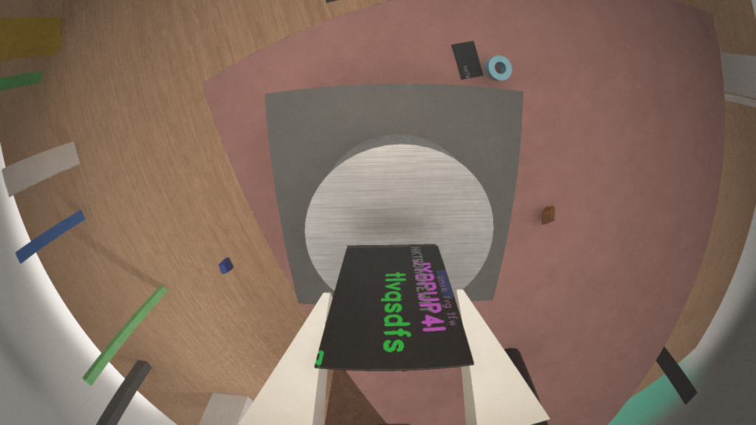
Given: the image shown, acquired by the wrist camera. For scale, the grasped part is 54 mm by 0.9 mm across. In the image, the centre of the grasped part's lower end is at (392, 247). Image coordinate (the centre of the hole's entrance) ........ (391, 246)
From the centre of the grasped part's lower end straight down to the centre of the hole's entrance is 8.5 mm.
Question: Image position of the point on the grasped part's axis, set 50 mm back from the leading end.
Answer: (393, 303)

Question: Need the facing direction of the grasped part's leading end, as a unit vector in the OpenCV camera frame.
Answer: [0.03, -0.36, 0.93]

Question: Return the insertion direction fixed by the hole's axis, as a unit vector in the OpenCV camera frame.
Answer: [0.02, -0.39, 0.92]

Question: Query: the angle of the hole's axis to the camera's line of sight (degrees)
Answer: 30°

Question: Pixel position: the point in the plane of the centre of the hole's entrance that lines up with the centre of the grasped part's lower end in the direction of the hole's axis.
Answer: (391, 240)

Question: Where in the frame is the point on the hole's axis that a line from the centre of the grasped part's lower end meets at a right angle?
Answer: (392, 253)

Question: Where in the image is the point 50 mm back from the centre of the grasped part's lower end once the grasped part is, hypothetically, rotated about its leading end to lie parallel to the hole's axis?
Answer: (394, 305)

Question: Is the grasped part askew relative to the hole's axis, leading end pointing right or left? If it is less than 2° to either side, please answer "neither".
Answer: neither

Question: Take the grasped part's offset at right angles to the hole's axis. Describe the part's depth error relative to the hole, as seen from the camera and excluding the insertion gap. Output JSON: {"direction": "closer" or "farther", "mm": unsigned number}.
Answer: {"direction": "closer", "mm": 4.2}

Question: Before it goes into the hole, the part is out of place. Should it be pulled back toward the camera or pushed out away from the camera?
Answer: Pushed out

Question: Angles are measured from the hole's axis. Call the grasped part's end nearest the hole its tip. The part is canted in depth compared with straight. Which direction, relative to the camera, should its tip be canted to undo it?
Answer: Toward the camera

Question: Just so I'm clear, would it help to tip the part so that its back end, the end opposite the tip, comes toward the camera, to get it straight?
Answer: No
